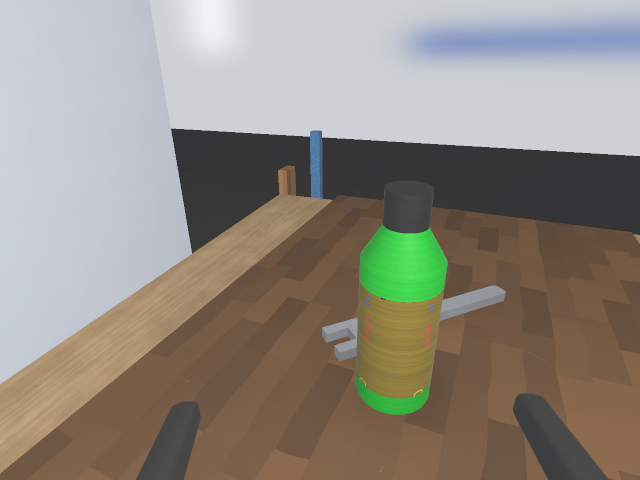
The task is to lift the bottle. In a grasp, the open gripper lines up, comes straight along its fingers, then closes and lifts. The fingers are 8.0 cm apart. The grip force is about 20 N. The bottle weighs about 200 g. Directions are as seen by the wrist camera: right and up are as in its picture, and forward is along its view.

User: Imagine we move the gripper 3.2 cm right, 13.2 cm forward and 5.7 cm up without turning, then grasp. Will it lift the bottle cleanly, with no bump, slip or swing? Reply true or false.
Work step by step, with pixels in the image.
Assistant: Open fingertips: [322, 216] and [457, 214]
Their height above the table: 13.5 cm
Way in: clear.
The fingers overlap it by 1.4 cm from their tips.
Width at the pads: 2.7 cm
Once gripped, the pads press on it about 5° from head-on.
Weight: about 200 g
Center of mass: [398, 313]
The pads can hold that.
Answer: true

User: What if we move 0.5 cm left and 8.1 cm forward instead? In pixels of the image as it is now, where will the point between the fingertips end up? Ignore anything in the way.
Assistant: [330, 331]

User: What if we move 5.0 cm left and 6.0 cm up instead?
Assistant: [161, 169]

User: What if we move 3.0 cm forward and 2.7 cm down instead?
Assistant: [348, 448]
